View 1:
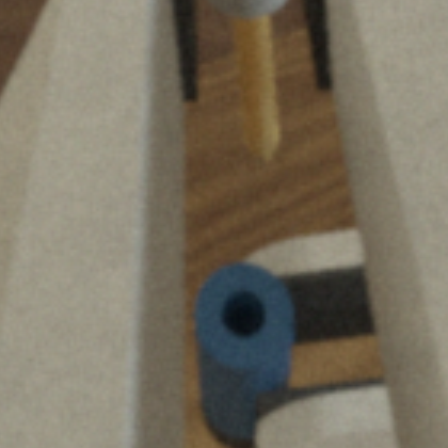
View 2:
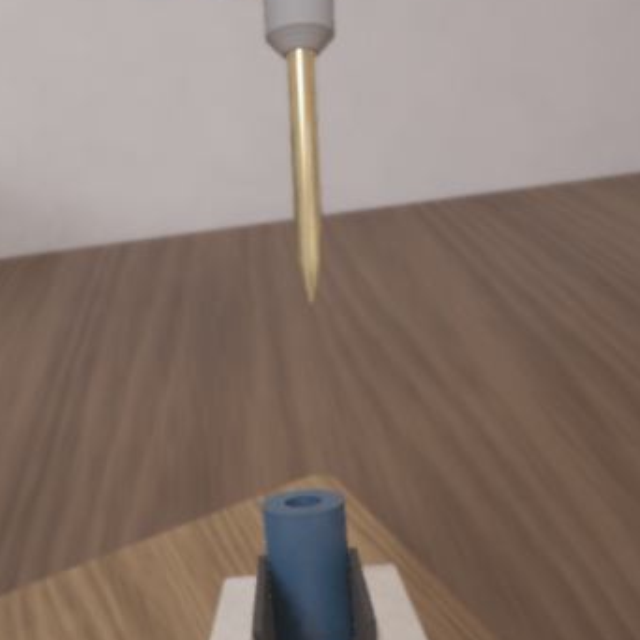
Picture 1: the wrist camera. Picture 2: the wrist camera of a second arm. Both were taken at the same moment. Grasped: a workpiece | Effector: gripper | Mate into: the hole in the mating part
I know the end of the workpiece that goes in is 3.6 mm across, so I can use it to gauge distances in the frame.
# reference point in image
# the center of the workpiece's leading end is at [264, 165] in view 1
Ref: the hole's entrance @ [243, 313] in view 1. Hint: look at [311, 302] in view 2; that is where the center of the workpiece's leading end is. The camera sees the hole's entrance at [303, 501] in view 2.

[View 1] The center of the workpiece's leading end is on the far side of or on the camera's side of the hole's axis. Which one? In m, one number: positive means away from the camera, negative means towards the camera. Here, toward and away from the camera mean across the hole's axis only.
0.004
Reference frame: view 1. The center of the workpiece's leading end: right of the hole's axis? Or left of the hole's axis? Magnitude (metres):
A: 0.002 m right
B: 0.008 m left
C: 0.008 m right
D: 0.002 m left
A
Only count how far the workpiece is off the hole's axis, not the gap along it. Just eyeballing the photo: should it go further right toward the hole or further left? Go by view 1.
It should go further left.
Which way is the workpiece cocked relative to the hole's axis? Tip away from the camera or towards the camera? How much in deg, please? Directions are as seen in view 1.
2° towards
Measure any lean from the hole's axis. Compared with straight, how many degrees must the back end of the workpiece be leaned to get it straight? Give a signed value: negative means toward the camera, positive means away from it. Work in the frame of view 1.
-2°
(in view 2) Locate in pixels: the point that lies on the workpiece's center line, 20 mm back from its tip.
[304, 141]
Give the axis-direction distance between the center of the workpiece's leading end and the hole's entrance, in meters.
0.028
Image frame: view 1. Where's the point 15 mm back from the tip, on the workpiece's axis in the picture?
[256, 85]
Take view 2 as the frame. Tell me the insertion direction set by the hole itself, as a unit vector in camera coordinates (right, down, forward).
[0.09, 0.97, 0.22]
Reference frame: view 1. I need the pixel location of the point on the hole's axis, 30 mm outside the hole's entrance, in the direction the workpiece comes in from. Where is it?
[242, 190]
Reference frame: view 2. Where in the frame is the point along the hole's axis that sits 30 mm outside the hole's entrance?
[284, 290]
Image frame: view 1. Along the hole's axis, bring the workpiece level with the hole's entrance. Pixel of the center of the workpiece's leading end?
[262, 281]
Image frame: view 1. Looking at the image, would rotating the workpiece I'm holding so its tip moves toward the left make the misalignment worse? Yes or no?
No
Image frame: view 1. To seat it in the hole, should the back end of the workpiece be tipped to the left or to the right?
right
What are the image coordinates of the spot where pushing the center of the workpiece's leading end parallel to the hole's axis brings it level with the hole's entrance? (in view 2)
[327, 505]
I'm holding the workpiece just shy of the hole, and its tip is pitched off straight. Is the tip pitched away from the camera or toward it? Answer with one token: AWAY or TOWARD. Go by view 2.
TOWARD
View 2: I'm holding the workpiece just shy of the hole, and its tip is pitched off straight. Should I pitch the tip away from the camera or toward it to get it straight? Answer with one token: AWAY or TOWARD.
AWAY
